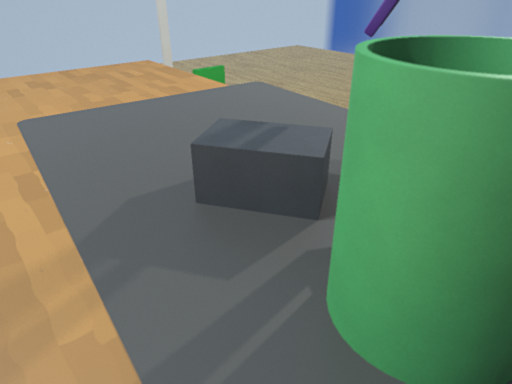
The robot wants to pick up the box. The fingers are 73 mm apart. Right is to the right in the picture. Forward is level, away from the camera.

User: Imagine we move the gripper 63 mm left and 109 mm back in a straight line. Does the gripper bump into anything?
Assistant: No.
